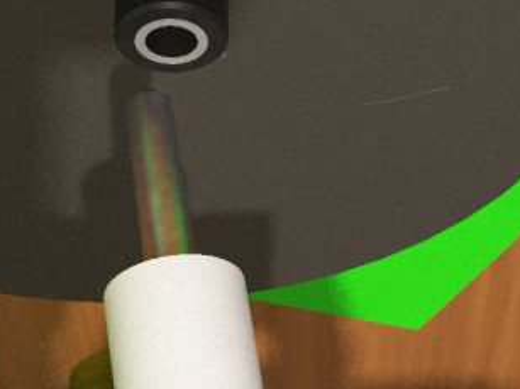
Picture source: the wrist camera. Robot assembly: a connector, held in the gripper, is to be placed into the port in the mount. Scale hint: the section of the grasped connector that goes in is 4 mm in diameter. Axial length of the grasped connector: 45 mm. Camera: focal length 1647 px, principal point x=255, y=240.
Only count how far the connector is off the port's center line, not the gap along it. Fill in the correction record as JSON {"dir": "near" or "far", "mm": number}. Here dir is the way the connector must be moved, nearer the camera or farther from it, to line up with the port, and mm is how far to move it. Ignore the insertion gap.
{"dir": "near", "mm": 3.2}
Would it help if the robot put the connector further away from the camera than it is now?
No
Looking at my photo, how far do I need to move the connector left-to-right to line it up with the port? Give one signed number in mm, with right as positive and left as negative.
+1.9 mm
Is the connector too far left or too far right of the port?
left
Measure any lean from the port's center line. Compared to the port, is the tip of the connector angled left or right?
Left.
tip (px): x=146, y=99
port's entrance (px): x=171, y=41
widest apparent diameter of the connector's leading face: 34 px
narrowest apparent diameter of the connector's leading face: 20 px
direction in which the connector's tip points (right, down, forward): [-0.15, -0.85, 0.50]
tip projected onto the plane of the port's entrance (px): x=147, y=64
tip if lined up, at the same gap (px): x=170, y=77
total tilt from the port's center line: 8°
